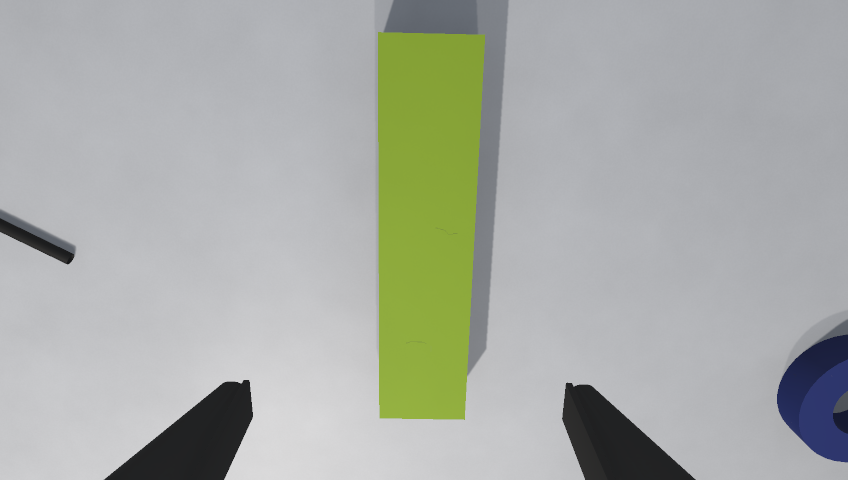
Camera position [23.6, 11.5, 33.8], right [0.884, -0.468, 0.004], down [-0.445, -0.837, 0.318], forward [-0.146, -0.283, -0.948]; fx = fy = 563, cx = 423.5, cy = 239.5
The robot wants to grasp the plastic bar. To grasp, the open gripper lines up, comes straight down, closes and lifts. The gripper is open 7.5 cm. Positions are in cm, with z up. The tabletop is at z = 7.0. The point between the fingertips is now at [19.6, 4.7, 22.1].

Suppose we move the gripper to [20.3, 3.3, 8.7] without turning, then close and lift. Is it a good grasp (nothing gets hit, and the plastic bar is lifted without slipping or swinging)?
Yes.

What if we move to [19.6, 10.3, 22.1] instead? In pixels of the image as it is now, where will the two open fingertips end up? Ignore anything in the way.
[105, 197] and [458, 201]
